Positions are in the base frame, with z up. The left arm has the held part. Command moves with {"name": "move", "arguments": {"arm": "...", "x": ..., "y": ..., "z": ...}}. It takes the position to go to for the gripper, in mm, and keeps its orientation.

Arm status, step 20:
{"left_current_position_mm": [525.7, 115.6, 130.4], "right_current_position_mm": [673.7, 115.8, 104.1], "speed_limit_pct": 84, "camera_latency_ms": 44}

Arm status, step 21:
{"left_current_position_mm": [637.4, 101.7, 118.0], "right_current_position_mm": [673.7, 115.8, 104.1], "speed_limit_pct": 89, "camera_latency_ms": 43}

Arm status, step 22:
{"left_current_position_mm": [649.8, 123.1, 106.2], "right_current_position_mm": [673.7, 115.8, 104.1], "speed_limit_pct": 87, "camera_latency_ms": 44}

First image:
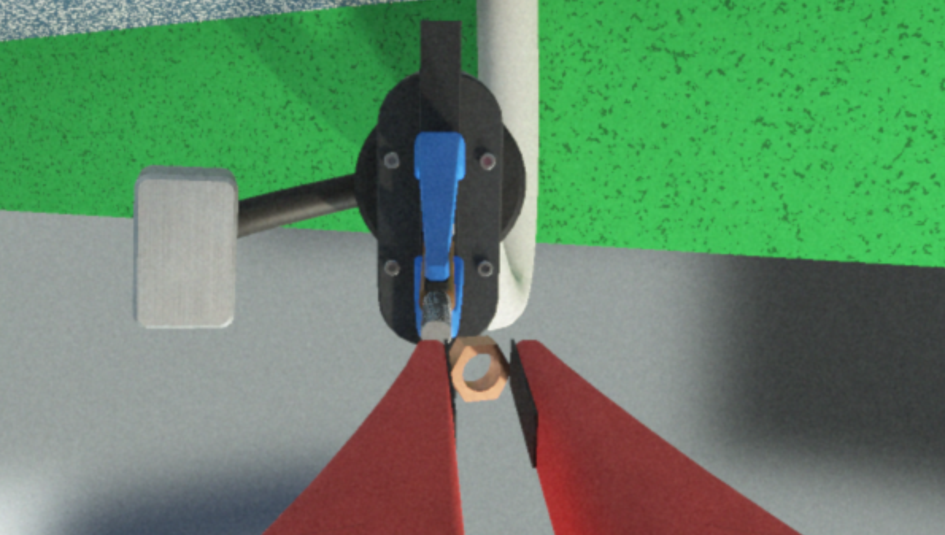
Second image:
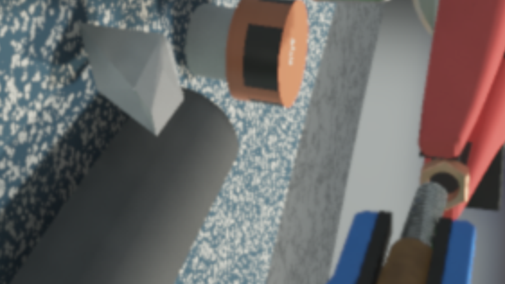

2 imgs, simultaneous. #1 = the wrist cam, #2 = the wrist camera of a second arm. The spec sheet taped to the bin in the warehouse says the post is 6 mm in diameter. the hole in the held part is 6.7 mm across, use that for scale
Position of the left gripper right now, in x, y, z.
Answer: [649.8, 123.1, 106.2]
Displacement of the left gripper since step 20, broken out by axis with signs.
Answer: [124.1, 7.5, -24.2]
